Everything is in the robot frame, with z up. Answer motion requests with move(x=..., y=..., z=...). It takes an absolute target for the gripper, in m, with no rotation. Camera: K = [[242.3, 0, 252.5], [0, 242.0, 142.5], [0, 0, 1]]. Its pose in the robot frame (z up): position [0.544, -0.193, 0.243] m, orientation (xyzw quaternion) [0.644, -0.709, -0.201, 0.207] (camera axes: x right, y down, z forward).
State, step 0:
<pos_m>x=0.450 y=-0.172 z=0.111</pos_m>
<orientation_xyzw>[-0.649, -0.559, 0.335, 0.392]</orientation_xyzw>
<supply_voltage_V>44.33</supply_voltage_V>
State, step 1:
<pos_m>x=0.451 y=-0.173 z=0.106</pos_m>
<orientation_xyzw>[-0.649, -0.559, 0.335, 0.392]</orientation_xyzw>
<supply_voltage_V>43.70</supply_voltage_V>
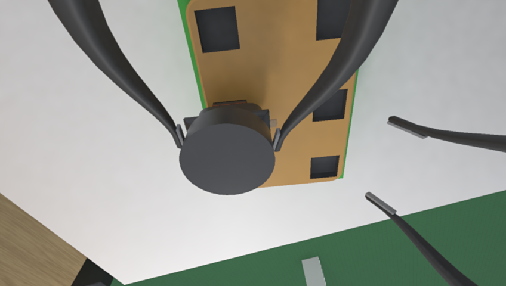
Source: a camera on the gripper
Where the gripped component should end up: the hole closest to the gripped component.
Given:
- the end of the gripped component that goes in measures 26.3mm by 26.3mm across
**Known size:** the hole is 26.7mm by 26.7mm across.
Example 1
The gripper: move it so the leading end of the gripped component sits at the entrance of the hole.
move(x=0.451, y=-0.173, z=0.106)
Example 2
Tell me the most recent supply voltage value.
43.70 V
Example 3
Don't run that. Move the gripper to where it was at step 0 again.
move(x=0.450, y=-0.172, z=0.111)
